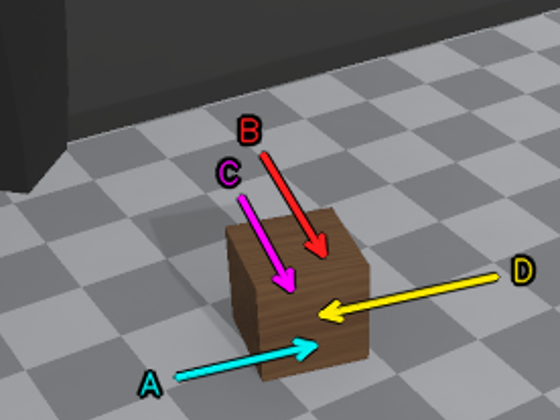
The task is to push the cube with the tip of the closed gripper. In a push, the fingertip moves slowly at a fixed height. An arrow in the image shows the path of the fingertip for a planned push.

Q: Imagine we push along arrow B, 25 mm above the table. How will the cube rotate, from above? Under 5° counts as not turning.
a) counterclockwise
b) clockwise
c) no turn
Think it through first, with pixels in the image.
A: The push goes from (263, 155) to (323, 254).
In the image, it goes mostly down.
The center of mass is at (297, 293). Projected to the push's height, it's at (296, 268).
The push's line passes right of the center of mass.
Pushing down, right of the center of mass, turns it clockwise.
Answer: b
